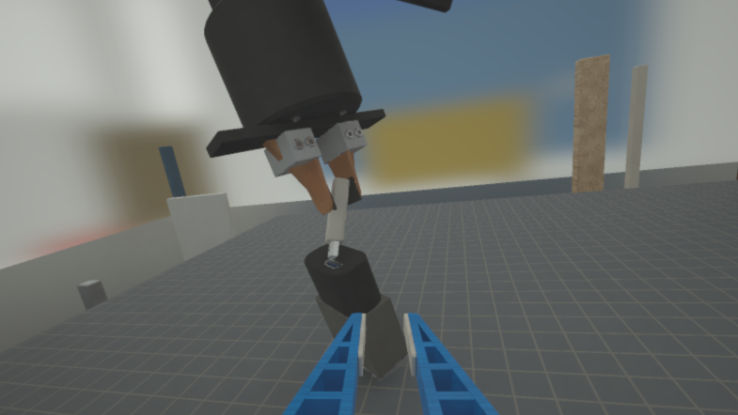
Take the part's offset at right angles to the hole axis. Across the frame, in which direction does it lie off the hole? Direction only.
right
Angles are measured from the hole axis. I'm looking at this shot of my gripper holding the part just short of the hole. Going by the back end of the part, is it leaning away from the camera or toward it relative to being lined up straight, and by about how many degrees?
Away from the camera, 33.2°
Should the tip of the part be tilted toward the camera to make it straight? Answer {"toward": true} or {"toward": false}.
{"toward": false}
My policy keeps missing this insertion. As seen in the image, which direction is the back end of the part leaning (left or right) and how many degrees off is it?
Right, 28.6 degrees
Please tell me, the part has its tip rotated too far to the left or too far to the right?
Too far to the left.
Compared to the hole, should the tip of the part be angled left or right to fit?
Right.
